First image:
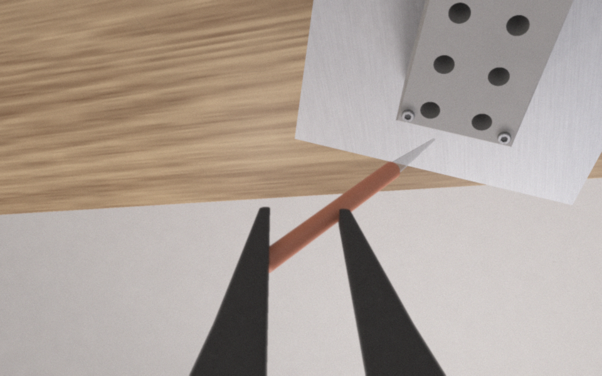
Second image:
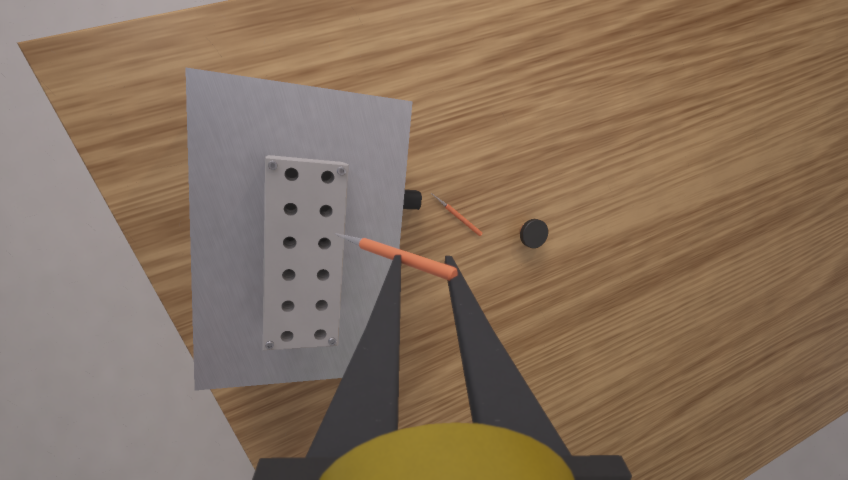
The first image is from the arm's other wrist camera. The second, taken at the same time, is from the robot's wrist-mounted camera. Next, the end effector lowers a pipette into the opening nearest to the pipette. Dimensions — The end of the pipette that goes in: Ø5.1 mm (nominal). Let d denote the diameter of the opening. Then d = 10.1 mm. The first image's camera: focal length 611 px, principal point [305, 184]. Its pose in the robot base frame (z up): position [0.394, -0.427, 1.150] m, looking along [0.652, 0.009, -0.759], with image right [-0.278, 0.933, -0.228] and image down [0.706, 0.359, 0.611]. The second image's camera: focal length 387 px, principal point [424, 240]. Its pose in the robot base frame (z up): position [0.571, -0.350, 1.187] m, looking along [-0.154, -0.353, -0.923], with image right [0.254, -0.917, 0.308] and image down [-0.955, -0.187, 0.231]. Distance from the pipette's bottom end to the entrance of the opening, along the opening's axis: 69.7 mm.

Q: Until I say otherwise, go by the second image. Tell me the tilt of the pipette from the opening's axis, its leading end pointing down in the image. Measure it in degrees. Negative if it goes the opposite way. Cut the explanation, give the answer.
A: -2
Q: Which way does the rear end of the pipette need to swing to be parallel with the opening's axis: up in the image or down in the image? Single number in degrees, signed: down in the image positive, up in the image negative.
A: -2
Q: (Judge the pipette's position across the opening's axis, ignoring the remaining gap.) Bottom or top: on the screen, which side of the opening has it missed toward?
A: bottom
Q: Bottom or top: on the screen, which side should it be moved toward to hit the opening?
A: top
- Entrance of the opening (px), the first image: [444, 64]
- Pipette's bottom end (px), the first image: [434, 139]
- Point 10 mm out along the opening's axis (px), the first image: [442, 74]
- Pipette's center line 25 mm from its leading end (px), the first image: [398, 165]
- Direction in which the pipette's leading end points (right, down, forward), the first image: [0.66, -0.43, 0.62]
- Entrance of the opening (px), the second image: [326, 211]
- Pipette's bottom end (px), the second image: [335, 233]
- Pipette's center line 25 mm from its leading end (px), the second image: [359, 242]
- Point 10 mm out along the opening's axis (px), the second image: [327, 213]
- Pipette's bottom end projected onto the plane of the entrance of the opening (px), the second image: [327, 214]
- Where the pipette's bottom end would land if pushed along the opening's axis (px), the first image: [444, 58]
